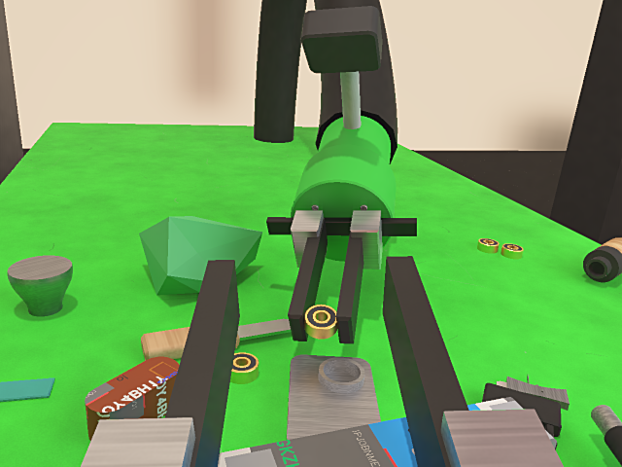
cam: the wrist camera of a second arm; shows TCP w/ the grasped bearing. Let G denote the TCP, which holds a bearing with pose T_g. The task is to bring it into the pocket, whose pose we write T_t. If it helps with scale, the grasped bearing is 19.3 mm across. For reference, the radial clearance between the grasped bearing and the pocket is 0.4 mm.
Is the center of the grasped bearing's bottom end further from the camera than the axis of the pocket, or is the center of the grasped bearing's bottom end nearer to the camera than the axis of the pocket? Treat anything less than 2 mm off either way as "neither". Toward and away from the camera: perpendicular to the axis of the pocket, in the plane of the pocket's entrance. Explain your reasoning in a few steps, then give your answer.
Lower end at (321, 326), pocket at (341, 370)
Gap along the axis ≈ 11.4 mm
Pushed straight in, it lands at (319, 343)
Its miss has a component of 25.0 px further from the camera
Scale that way ≈ 1.02 px/mm
Offset = 25.0 / 1.02 = 24.5 mm
Answer: further

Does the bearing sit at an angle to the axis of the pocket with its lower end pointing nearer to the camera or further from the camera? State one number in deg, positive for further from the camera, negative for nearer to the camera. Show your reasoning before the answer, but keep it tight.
If it were straight, the bearing would be seen about 59° from end-on
It's seen about 42° from end-on
Its upper end leans 59 - 42 = 17° nearer to the camera, so its lower end points further from the camera
Answer: +17

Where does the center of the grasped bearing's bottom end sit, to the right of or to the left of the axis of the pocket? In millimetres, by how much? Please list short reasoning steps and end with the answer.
Lower end at (321, 326), pocket at (341, 370)
Gap along the axis ≈ 11.4 mm
Pushed straight in, it lands at (319, 343)
Its miss has a component of 24.8 px to the left
Scale that way ≈ 1.78 px/mm
Offset = 24.8 / 1.78 = 13.9 mm
Answer: left, 13.9 mm

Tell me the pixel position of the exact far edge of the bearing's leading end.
(322, 314)

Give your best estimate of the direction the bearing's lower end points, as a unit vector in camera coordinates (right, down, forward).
[-0.02, 0.79, 0.61]

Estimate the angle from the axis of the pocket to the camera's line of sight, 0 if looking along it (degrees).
55°

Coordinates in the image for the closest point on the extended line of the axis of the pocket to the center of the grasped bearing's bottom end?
(343, 352)
